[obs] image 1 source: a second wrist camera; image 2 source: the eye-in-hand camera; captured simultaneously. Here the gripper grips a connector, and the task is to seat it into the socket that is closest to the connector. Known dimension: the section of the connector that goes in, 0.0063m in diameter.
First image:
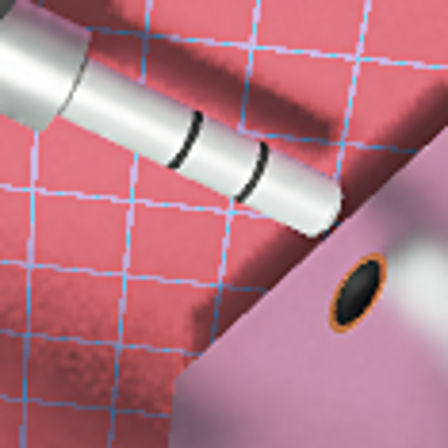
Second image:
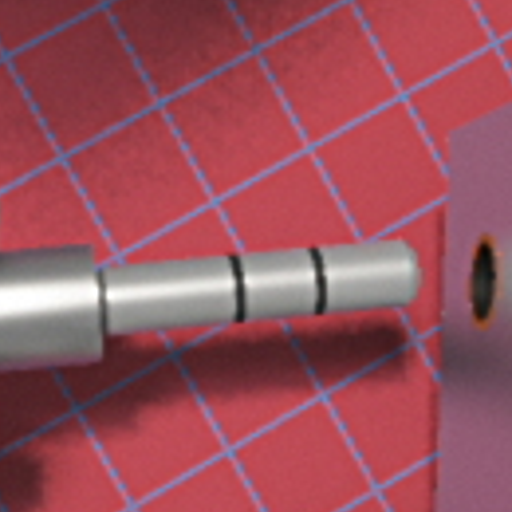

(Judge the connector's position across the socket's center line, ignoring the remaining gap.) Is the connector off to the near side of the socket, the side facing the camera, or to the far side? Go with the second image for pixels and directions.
far
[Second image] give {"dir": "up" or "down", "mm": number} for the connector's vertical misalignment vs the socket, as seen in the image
{"dir": "up", "mm": 1}
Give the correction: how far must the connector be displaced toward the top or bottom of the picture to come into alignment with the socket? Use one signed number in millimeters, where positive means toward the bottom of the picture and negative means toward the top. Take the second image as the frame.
+1 mm
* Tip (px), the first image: (330, 210)
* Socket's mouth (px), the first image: (357, 292)
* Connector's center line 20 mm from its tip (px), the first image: (155, 125)
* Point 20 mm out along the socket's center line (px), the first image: (193, 188)
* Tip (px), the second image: (412, 272)
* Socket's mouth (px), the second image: (482, 281)
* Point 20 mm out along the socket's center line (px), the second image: (262, 272)
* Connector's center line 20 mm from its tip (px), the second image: (202, 292)
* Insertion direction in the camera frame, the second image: [0.99, 0.03, 0.14]
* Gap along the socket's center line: 4 mm
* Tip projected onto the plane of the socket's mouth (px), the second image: (456, 273)
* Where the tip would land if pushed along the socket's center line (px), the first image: (362, 232)
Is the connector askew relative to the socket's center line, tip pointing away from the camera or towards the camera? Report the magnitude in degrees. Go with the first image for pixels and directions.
3.9° towards
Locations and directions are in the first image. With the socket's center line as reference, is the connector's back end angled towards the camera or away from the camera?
Away
